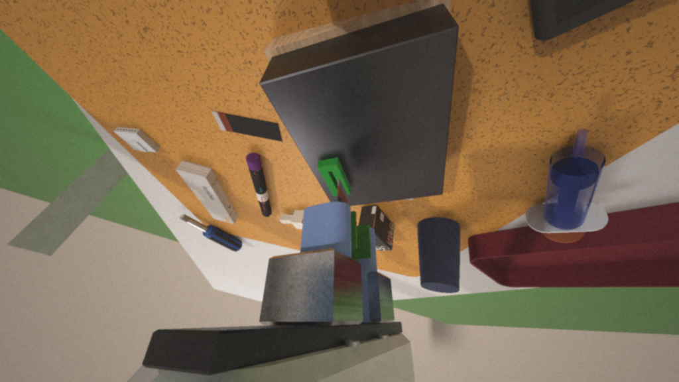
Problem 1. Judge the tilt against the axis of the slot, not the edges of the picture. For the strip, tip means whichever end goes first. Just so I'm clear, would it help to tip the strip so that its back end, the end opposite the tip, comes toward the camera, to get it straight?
Yes
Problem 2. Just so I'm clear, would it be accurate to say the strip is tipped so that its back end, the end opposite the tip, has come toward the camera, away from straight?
No
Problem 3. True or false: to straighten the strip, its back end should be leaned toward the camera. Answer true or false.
true
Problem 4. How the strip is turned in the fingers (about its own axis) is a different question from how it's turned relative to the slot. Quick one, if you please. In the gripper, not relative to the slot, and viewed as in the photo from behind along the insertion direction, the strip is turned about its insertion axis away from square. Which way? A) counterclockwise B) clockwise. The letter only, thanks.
B
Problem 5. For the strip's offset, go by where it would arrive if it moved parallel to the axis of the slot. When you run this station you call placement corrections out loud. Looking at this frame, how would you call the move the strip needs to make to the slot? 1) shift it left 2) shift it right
1
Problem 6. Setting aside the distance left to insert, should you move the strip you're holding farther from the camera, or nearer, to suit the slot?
Farther
